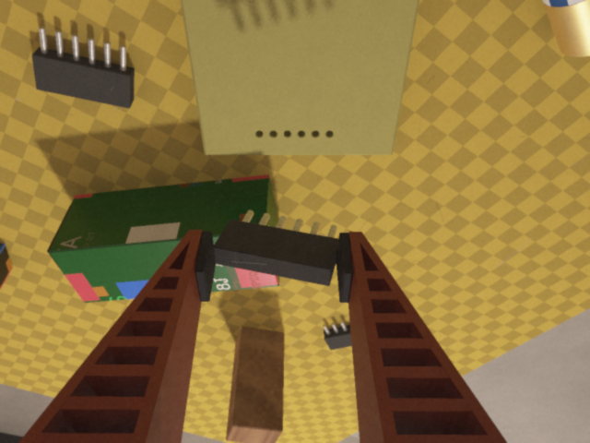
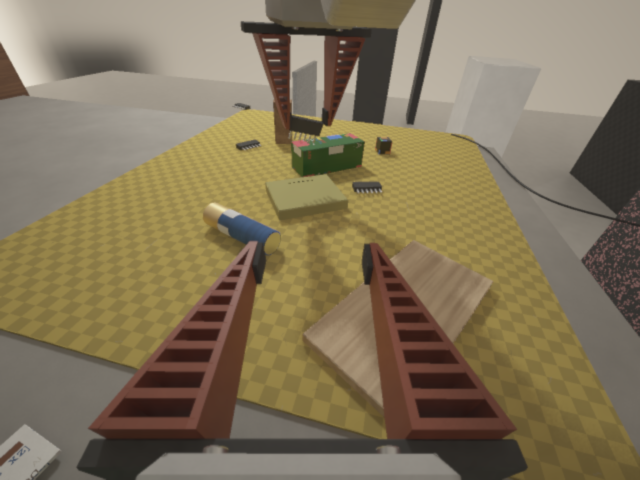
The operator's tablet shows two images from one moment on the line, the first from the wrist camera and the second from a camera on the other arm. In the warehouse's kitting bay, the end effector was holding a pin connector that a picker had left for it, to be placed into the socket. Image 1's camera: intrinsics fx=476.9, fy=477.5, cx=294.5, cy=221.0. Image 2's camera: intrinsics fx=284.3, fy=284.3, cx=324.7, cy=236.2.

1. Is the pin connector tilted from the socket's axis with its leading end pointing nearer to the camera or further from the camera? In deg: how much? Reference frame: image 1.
further, 8°

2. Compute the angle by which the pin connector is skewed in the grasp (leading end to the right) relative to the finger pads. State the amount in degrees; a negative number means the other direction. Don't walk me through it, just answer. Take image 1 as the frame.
+14

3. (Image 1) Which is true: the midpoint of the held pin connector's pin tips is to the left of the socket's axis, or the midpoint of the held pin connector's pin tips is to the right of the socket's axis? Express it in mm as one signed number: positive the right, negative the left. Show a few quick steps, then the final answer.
Leading end at (291, 220), socket at (294, 134)
Gap along the axis ≈ 44.3 mm
Pushed straight in, it lands at (291, 135)
Its miss has a component of 2.5 px to the left
Scale that way ≈ 2.76 px/mm
Offset = 2.5 / 2.76 = 0.9 mm
Answer: -0.9

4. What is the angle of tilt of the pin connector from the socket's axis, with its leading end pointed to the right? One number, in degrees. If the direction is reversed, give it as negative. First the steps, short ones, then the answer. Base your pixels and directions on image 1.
Leading end at (291, 220)
20 mm back along its center line: (272, 262)
If it were straight, that would be at (291, 272)
The difference has a component of 18.9 px to the left
At about 3.8 px/mm, that's 18.9 / 3.8 = 5.0 mm
Its back end leans asin(5.0 / 20) = 14° that way, so its leading end points to the right
Answer: +14

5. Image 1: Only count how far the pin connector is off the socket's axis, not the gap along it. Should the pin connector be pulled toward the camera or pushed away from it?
pulled

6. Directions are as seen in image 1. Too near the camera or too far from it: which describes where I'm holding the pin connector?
Too far from it.
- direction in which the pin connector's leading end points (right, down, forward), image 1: [0.25, -0.56, 0.79]
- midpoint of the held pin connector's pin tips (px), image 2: (301, 140)
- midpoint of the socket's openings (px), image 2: (301, 181)
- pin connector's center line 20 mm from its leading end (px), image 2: (307, 121)
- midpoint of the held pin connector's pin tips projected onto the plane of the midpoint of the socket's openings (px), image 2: (301, 181)

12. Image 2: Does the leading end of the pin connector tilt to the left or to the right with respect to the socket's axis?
left

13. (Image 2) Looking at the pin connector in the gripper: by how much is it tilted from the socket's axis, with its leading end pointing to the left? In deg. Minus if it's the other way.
+16
